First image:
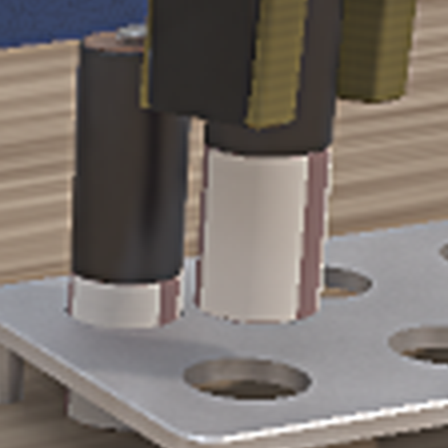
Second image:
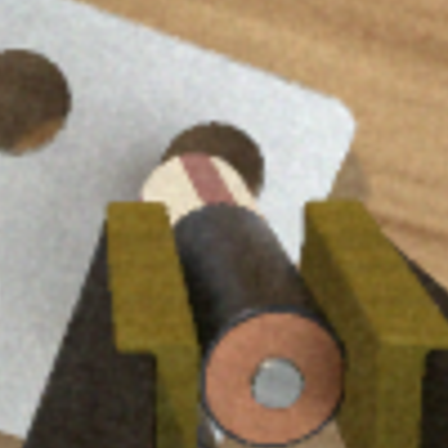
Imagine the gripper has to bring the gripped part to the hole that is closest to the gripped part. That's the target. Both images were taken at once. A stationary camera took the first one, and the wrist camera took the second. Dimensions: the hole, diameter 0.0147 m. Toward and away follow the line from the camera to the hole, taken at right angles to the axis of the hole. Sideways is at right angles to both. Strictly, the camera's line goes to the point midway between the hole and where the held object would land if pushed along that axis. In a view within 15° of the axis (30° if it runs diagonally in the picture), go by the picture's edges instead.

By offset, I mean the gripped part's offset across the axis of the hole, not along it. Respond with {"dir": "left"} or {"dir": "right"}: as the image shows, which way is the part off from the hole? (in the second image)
{"dir": "left"}
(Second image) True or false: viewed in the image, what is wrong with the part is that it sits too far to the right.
False
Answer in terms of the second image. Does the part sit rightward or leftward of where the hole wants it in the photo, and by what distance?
Leftward, 4.2 mm
